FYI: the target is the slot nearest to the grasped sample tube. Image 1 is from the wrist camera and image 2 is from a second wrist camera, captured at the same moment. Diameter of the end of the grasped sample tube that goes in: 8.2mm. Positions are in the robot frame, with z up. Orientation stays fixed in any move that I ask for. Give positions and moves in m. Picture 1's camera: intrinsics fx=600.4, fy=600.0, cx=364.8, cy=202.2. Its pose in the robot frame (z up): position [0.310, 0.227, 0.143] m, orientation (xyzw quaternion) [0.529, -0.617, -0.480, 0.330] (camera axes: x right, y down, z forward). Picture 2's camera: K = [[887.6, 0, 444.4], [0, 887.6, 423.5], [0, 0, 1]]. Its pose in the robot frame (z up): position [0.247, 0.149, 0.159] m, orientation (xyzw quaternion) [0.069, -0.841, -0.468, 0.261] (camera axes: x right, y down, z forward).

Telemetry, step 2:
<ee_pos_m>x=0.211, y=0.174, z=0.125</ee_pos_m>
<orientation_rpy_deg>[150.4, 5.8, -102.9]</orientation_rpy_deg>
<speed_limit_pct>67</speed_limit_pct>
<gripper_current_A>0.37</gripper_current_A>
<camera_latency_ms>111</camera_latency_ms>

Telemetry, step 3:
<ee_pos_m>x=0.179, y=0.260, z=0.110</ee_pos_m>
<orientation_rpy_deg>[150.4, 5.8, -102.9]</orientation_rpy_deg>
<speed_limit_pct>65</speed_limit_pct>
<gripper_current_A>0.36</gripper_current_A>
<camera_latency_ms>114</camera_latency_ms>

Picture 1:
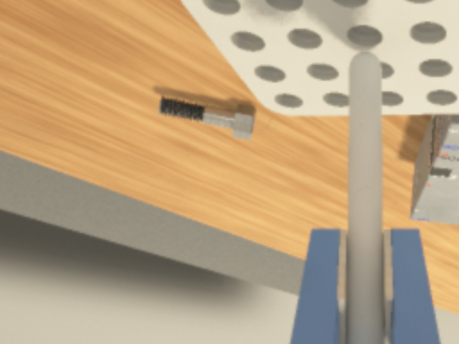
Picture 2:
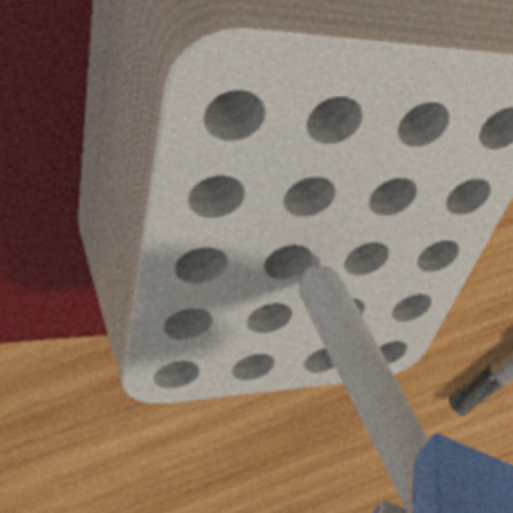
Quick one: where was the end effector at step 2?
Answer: x=0.211, y=0.174, z=0.125

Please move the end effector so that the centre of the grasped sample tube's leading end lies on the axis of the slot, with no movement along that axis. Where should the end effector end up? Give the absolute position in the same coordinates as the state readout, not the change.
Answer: x=0.183, y=0.259, z=0.110

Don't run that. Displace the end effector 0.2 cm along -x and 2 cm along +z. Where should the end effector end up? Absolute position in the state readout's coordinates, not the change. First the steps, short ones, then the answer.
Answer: Now at x=0.179, y=0.260, z=0.110
Move by x=-0.002, y=0.000, z=0.020
x: 0.179 - 0.002 = 0.177
y: 0.260 + 0.000 = 0.260
z: 0.110 + 0.020 = 0.130
Answer: x=0.177, y=0.260, z=0.130
